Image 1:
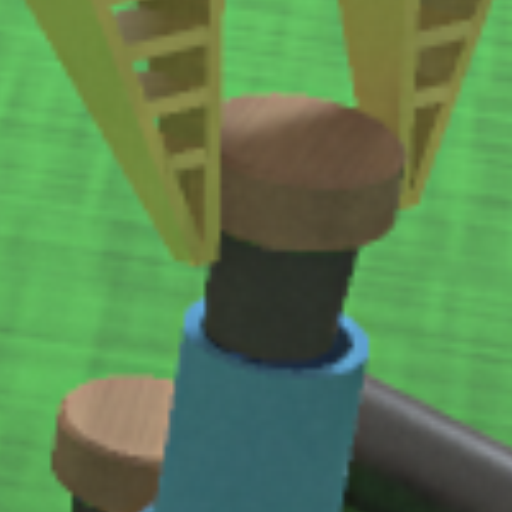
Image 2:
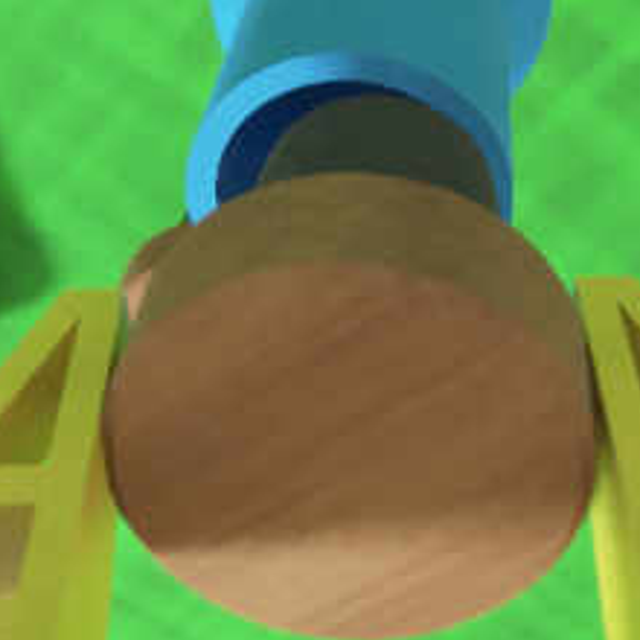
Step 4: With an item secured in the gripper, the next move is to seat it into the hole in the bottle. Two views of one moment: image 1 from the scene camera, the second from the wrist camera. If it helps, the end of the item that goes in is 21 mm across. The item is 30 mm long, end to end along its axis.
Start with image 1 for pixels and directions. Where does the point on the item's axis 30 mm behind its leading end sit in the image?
(299, 138)

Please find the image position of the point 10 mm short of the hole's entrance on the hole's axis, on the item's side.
(286, 270)

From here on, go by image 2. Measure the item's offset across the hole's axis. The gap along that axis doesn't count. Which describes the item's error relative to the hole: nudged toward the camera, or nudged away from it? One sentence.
It's nudged toward the camera.

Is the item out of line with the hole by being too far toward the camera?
Yes

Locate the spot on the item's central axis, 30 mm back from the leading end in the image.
(346, 473)

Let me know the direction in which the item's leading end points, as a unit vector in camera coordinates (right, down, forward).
[0.04, -0.47, 0.88]

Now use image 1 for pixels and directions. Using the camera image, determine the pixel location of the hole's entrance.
(276, 333)

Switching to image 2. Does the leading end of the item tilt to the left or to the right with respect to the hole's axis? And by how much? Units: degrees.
Left, 0.2°

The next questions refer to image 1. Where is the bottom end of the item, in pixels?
(268, 330)

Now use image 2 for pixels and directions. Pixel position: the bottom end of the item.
(378, 197)

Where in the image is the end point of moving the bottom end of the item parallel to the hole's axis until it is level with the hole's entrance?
(379, 187)

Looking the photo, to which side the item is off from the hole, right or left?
Right

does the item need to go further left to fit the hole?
yes

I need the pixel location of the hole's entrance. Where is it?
(349, 199)

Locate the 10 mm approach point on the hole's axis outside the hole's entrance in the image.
(337, 273)

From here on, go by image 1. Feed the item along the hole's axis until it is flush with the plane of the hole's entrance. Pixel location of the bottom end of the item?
(267, 340)
